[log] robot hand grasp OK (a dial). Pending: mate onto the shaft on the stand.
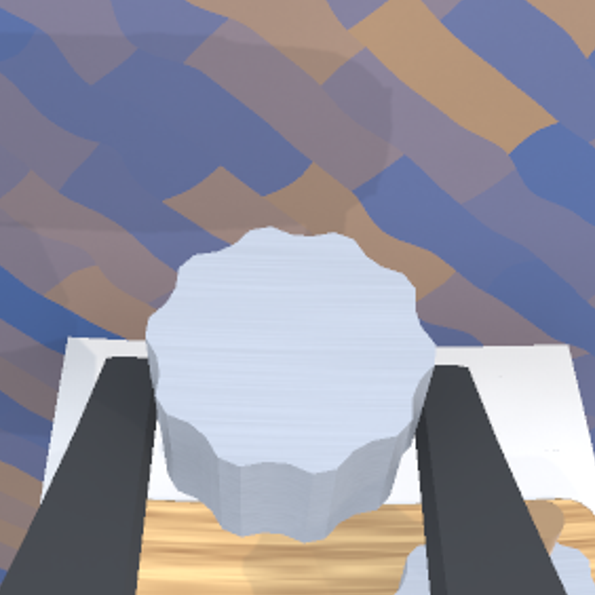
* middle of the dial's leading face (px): (285, 426)
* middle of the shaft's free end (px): (541, 518)
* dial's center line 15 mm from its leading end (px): (288, 371)
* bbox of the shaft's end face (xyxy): [519, 499, 564, 538]
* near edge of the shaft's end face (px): (539, 538)
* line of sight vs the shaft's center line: 33.4 degrees
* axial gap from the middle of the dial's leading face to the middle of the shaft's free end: 2.7 mm
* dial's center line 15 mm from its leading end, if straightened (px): (290, 353)
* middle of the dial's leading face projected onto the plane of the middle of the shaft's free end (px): (284, 439)
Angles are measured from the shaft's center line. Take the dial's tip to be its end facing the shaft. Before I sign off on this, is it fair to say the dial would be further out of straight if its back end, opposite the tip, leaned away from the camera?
No
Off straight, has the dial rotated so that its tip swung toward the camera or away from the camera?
Away from the camera
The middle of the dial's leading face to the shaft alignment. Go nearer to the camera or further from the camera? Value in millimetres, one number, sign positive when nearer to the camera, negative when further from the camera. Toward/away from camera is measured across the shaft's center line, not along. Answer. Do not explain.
+3.9
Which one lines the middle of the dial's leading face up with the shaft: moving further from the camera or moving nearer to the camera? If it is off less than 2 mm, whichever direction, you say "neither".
nearer
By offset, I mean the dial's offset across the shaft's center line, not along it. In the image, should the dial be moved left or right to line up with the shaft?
Right
